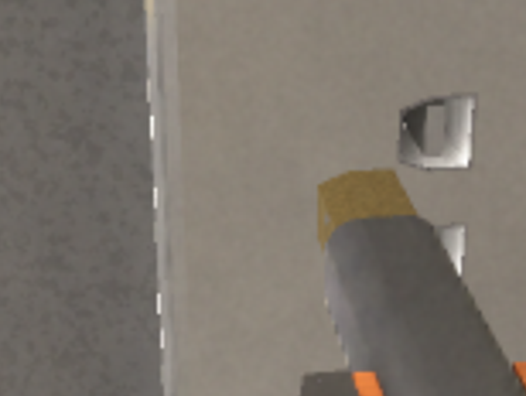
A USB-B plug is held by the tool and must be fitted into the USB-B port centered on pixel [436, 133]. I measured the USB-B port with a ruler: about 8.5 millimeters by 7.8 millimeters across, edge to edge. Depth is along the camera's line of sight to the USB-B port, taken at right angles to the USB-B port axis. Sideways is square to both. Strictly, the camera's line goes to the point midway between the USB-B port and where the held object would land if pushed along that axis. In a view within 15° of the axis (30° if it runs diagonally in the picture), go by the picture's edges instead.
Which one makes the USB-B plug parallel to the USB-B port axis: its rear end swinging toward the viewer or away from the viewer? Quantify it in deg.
0°
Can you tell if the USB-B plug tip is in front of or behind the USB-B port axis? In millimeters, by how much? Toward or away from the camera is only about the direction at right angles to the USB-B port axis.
8.8 mm in front
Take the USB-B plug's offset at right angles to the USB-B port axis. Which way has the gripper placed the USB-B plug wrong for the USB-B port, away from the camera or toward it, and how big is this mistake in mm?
Toward the camera, 8.8 mm.
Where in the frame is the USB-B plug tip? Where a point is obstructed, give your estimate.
(353, 207)
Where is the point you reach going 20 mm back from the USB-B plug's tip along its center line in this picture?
(400, 310)
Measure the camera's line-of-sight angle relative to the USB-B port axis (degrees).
27
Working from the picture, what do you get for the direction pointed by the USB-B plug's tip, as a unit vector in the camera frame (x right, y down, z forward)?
[-0.04, -0.44, 0.90]
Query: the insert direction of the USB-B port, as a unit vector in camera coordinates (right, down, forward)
[-0.04, -0.44, 0.90]
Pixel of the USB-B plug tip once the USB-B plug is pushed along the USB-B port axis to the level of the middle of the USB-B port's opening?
(315, 120)
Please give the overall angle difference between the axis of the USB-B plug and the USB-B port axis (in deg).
0
